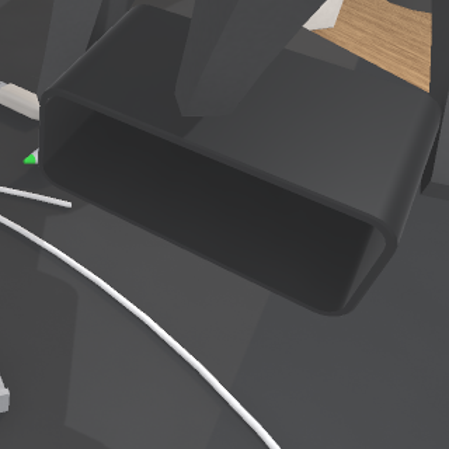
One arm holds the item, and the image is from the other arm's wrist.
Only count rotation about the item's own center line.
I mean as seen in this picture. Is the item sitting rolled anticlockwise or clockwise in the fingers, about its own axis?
clockwise
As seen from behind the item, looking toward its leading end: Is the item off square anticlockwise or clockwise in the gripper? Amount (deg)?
5° anticlockwise
